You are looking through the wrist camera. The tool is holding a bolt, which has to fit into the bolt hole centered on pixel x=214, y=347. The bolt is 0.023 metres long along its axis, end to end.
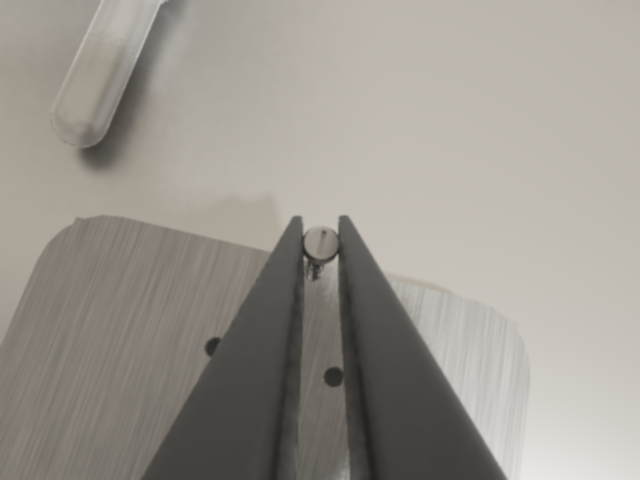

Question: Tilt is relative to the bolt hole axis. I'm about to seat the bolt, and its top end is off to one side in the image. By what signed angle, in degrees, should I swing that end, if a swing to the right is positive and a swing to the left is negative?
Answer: -4°

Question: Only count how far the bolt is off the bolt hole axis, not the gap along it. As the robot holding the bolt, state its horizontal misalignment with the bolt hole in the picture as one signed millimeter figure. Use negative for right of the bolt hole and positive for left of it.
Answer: -23.0 mm

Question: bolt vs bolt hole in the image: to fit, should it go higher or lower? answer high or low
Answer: low

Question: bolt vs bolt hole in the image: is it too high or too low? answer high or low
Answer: high

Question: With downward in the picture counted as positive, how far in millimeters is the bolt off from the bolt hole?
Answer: -16.0 mm
